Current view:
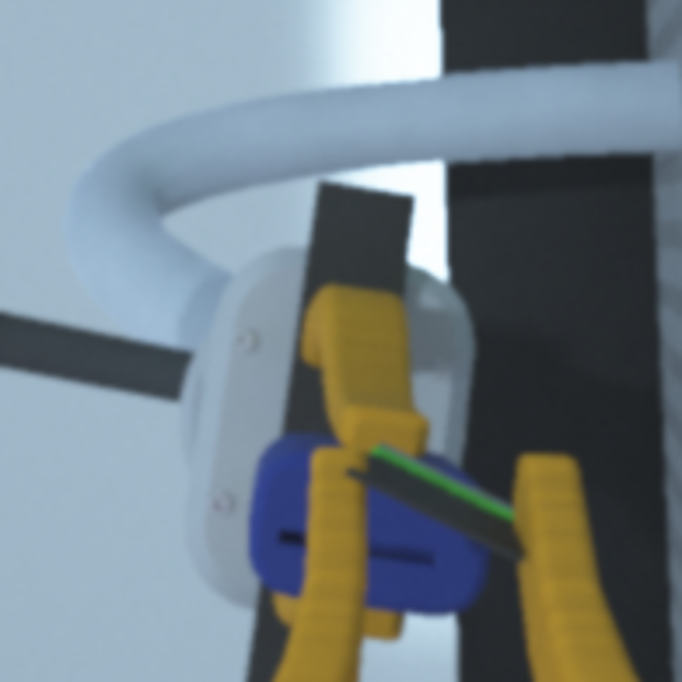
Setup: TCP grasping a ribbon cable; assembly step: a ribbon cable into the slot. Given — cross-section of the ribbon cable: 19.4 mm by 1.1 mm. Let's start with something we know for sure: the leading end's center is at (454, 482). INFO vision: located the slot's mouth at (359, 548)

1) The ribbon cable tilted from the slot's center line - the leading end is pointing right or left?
right
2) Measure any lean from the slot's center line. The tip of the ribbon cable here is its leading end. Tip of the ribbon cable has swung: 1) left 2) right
2
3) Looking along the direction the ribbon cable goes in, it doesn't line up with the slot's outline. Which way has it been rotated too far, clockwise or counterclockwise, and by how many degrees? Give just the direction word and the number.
clockwise 17
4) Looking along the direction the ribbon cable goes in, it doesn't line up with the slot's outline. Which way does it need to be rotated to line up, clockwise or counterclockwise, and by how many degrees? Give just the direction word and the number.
counterclockwise 17
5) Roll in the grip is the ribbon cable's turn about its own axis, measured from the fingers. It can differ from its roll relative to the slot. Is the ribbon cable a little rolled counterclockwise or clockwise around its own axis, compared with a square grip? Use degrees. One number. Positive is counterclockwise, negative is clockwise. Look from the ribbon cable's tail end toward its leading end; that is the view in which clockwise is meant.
-23
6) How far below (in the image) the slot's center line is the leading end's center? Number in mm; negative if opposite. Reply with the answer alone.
-9.3
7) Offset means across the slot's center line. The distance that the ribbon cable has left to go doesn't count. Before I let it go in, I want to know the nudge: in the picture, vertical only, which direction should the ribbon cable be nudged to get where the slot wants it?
Down
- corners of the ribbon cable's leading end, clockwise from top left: (382, 442), (531, 516), (527, 524), (378, 450)
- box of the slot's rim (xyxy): [279, 530, 438, 566]
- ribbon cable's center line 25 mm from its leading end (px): (435, 512)
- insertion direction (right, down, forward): [-0.03, 0.12, 0.99]
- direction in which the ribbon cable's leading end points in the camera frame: [0.18, 0.13, 0.97]
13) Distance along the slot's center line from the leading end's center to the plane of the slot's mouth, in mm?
Can't tell exactly when looking along the axis: about 4 to 23 mm. A side view would help.
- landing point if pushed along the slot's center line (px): (443, 472)
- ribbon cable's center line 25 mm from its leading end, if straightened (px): (488, 517)
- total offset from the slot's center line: 14.2 mm
